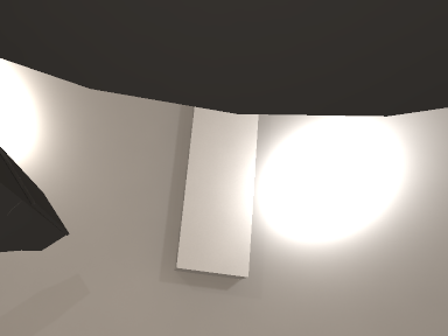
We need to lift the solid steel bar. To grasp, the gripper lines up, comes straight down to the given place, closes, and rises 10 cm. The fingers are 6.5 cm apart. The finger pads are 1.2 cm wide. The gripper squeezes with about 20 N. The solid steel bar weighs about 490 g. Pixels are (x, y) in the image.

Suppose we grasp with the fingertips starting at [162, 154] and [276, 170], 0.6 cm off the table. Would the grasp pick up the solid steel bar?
Yes
